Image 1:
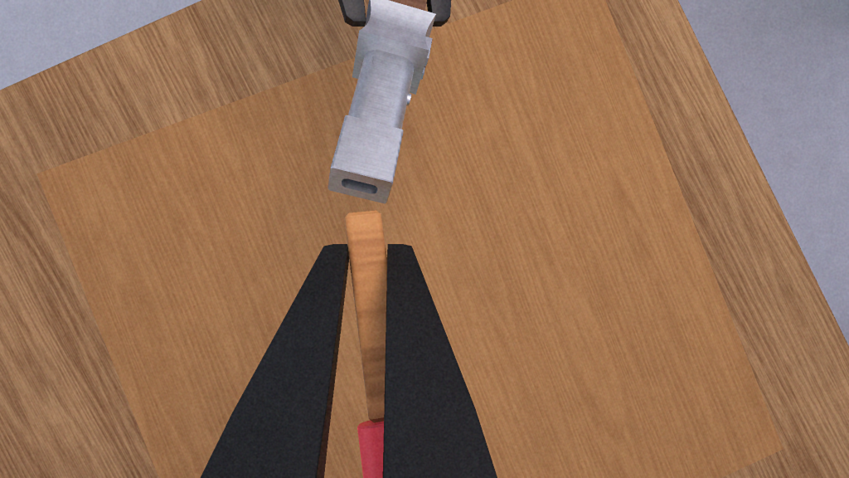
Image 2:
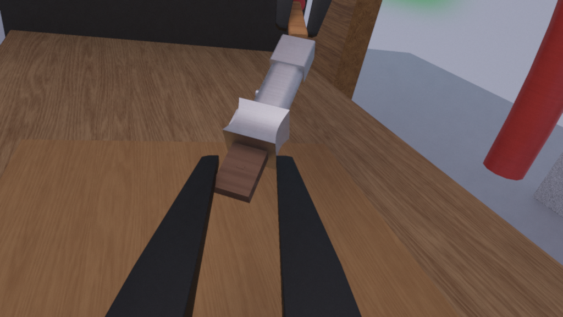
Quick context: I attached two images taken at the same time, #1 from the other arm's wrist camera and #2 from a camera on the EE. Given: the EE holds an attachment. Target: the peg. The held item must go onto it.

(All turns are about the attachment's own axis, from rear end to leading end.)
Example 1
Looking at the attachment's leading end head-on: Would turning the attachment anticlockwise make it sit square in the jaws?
Yes
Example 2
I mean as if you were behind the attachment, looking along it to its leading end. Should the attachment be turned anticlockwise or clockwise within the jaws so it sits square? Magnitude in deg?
3.3° clockwise
